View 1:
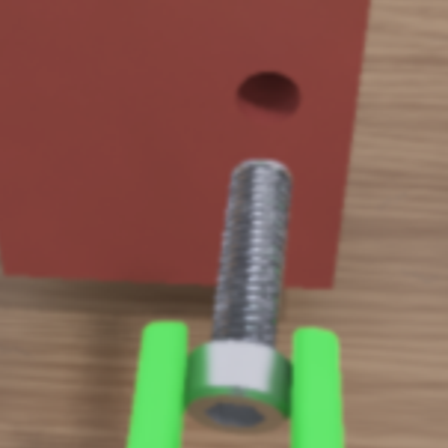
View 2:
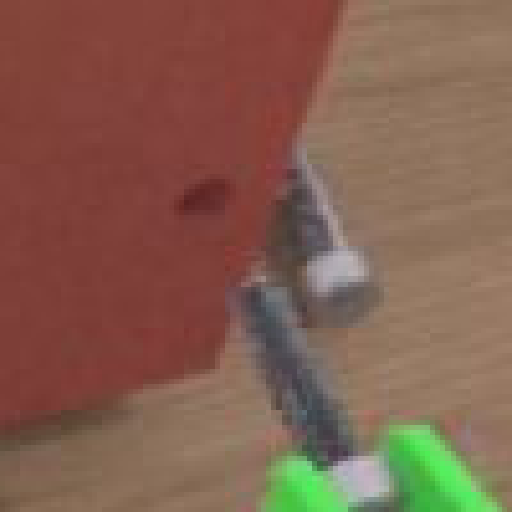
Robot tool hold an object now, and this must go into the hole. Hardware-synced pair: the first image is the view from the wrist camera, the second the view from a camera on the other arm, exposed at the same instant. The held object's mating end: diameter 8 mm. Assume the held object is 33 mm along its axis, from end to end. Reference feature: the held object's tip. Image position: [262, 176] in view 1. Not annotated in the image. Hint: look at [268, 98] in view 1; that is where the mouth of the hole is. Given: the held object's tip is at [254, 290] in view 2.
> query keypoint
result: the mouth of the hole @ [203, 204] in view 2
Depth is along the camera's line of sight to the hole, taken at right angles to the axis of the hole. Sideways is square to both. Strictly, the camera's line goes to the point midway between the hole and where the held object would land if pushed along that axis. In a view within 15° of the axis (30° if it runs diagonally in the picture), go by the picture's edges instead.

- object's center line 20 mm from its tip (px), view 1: [246, 314]
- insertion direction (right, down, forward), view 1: [0.05, -0.71, 0.70]
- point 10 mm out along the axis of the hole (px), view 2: [242, 257]
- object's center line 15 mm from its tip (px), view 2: [302, 393]
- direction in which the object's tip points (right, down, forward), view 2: [-0.27, -0.80, 0.54]
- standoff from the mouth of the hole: 14 mm
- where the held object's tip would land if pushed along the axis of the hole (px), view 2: [197, 211]
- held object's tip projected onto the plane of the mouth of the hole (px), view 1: [264, 105]

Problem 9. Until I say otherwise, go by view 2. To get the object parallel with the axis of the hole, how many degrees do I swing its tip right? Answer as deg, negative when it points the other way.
-10

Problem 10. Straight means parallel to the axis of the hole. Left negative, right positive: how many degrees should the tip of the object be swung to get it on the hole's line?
-10°

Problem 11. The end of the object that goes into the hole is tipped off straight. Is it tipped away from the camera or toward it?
toward
